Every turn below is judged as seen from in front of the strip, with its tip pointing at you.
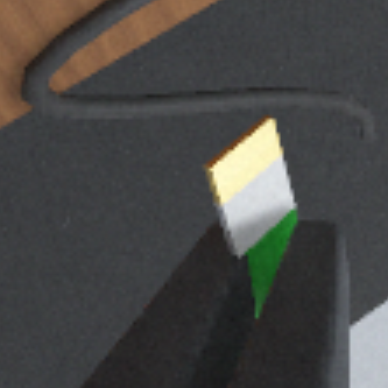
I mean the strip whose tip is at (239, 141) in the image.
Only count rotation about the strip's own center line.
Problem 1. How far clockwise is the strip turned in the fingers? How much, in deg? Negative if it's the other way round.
28
